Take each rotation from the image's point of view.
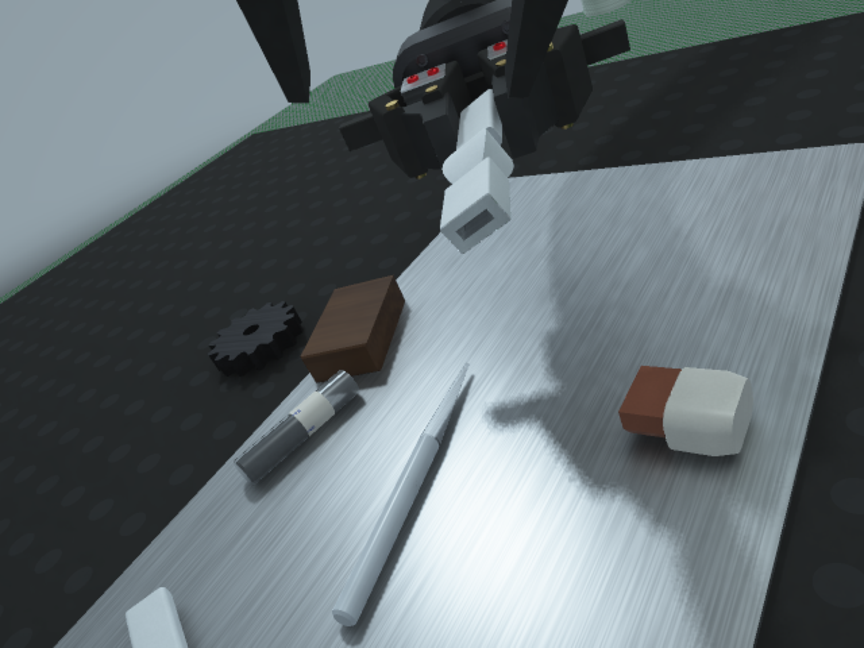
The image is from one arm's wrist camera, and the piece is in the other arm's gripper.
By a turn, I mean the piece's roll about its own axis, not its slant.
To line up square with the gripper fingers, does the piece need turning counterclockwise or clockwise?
Clockwise
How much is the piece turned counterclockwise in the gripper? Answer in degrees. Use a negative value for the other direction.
21
